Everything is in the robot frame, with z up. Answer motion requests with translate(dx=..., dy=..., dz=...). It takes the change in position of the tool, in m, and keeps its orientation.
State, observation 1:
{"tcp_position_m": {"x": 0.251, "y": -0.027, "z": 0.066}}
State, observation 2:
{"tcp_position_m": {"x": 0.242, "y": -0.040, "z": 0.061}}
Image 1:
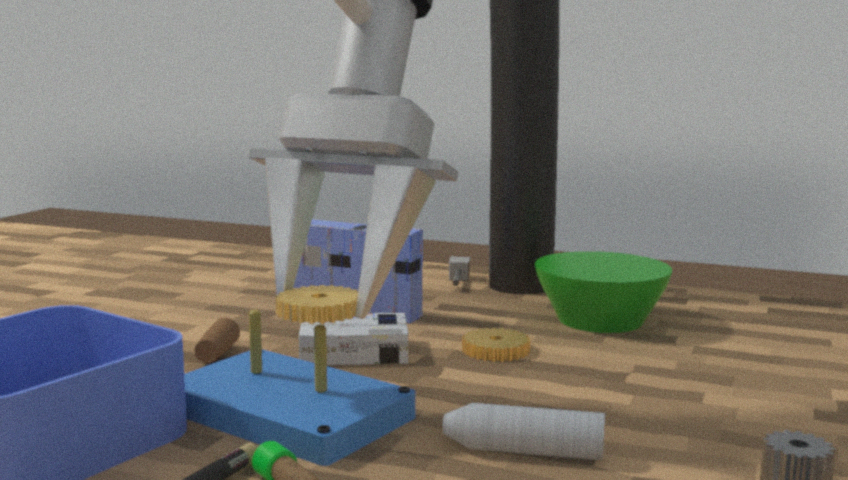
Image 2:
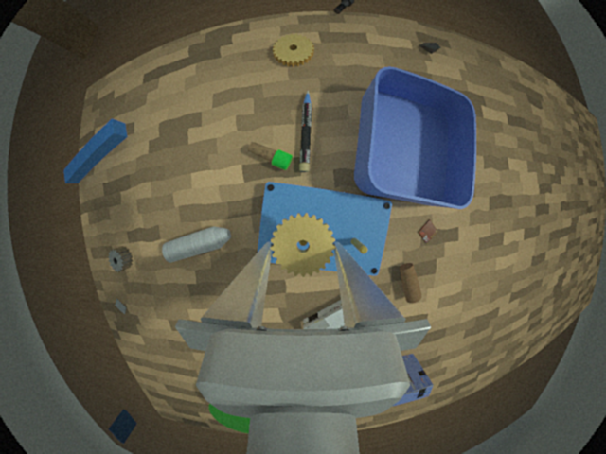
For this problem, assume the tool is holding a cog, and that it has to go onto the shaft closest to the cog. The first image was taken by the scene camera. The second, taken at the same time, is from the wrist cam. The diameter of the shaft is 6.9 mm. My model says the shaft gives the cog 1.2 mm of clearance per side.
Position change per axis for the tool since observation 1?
{"x": -0.009, "y": -0.013, "z": -0.005}
